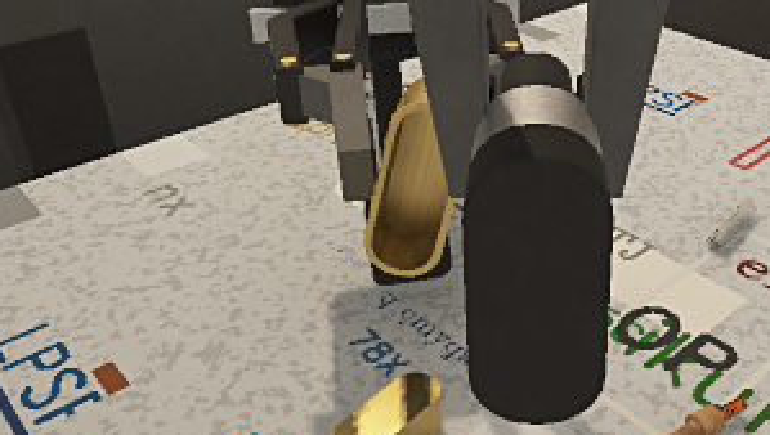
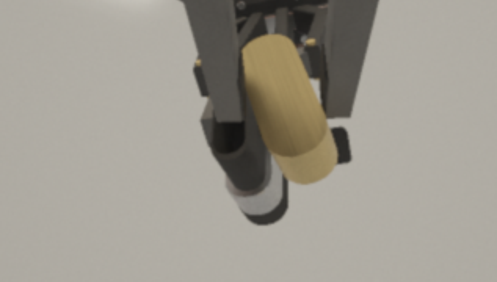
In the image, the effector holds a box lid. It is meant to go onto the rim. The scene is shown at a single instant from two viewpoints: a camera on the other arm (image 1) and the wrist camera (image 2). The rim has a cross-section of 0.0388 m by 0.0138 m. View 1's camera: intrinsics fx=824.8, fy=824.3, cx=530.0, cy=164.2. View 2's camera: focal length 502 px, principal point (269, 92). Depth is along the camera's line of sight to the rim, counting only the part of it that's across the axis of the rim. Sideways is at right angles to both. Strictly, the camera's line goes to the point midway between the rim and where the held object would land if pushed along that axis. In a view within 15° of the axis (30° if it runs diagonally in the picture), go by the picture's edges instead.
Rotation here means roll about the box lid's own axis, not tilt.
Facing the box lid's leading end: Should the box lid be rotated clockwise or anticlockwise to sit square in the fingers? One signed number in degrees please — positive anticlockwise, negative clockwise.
16
